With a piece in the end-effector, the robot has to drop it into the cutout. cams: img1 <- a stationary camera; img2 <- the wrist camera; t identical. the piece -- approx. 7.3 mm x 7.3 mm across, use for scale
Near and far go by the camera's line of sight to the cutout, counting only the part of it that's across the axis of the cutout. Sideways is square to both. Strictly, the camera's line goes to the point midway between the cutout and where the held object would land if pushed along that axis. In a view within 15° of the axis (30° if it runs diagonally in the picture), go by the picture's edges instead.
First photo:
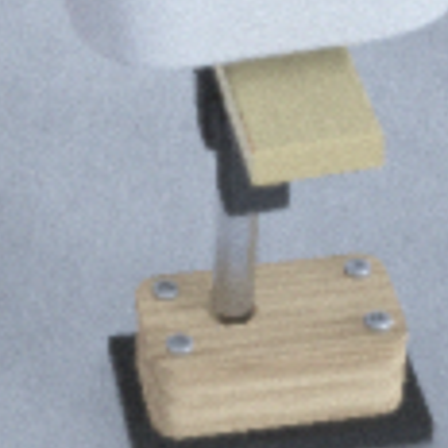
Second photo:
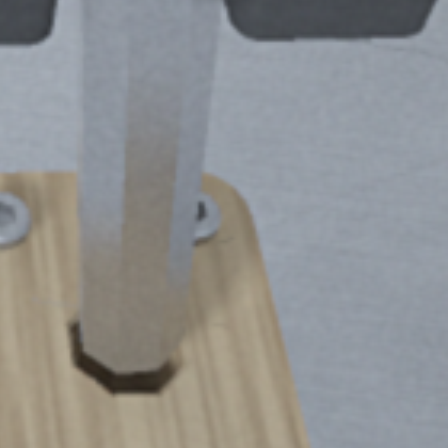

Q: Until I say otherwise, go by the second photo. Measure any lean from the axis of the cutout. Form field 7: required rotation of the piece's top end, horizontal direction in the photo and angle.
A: Right, 8°

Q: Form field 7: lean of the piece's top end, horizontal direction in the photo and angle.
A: Left, 8°

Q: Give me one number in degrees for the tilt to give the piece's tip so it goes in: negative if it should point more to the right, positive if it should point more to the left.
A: +8°
